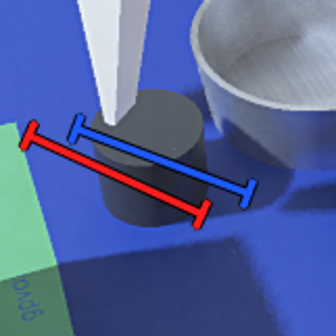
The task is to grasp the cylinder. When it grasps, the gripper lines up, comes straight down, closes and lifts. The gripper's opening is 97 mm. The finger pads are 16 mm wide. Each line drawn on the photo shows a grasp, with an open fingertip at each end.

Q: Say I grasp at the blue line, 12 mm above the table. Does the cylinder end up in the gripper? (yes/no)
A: yes
